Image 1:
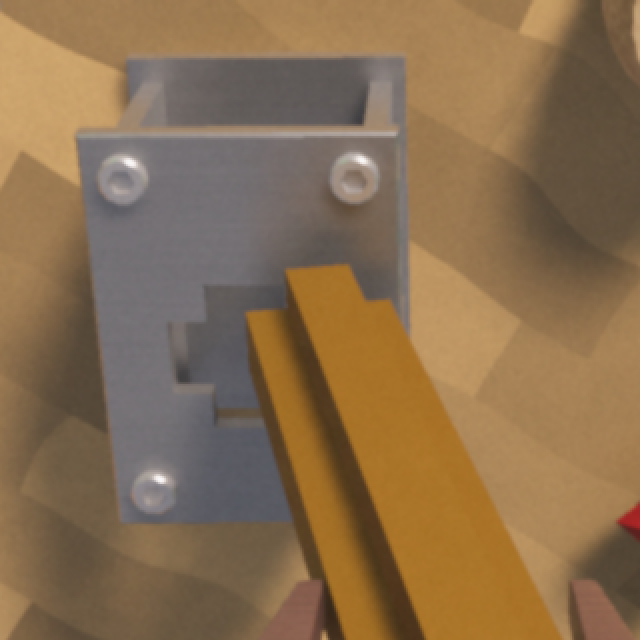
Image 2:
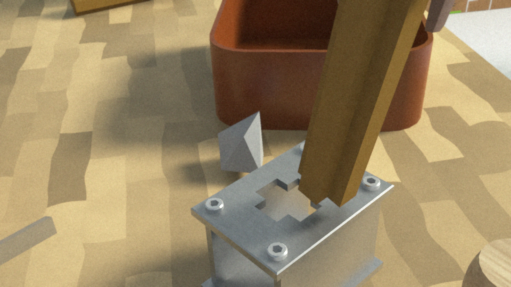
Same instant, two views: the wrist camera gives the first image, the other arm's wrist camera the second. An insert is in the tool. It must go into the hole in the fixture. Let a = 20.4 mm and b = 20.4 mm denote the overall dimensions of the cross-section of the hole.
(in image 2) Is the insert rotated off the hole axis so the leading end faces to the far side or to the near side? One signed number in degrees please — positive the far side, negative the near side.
9

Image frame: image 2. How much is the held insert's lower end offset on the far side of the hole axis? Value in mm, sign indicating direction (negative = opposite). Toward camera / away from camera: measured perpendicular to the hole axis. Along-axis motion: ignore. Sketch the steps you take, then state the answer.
Image 2: leading end at [326, 183], hole at [288, 198]
Image 1: leading end at [319, 334], hole at [248, 357]
Let g be the gap along the axis, d the offset away from image 2's camera, and s the offset to the right in image 2
s ≈ 12.0 mm
In image 2 it looks 4.7 mm out along the axis: 0.76 g + 0.65 d - 0.03 s = 4.7
In image 1 it looks 7.7 mm across the axis (right is positive): -0.85 d + 0.53 s = 7.7
Solving: g = 8.0 mm, d = -1.6 mm
Answer: -1.6

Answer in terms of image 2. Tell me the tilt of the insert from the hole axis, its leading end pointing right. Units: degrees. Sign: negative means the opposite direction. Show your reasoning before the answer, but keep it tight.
Leading end at [326, 183]
50 mm back along its center line: [366, 51]
If it were straight, that would be at [333, 33]
The difference has a component of 31.8 px right
At about 3.99 px/mm, that's 31.8 / 3.99 = 8.0 mm
Its back end leans asin(8.0 / 50) = 9° that way, so its leading end points left
Answer: -9

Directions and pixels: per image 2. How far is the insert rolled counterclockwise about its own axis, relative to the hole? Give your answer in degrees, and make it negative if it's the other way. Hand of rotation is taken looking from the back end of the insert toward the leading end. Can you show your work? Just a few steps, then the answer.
Across its leading end, its midline runs from [305, 166] to [347, 201]
Matched to the hole, that would run from [305, 166] to [347, 201]
So it's rolled about 0°
Answer: 0
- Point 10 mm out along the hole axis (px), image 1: [240, 390]
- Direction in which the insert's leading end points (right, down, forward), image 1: [-0.22, -0.47, 0.85]
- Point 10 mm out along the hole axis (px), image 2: [288, 174]
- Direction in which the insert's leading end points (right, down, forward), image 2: [-0.11, 0.71, 0.70]
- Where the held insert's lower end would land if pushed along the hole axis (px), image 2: [325, 203]
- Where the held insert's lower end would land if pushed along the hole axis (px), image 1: [323, 309]
